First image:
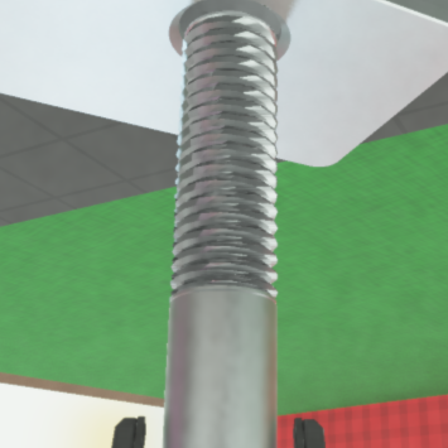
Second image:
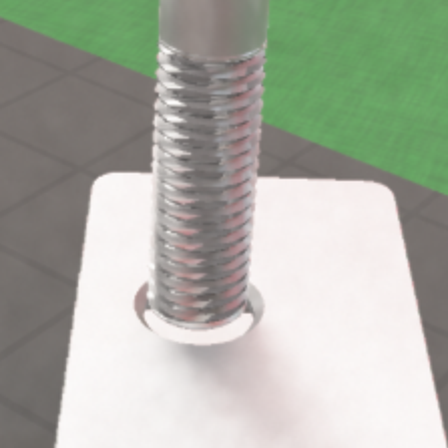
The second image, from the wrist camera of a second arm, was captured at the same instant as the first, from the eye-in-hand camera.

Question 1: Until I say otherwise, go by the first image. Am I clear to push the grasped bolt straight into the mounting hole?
Yes. It's lined up and straight, so guide it straight in.
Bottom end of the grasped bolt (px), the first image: (230, 39)
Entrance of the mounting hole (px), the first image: (229, 38)
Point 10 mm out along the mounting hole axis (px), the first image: (228, 79)
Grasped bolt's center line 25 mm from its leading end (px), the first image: (227, 144)
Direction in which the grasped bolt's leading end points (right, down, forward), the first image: [0.00, -0.94, 0.35]
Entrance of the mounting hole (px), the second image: (199, 303)
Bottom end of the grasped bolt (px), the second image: (197, 302)
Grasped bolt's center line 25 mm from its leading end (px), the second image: (203, 192)
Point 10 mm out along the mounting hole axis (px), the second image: (201, 261)
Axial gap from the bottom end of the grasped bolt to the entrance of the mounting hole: 0.04 cm
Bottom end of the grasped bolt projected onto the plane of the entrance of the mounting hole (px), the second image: (197, 303)
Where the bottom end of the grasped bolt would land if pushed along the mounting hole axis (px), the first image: (230, 37)
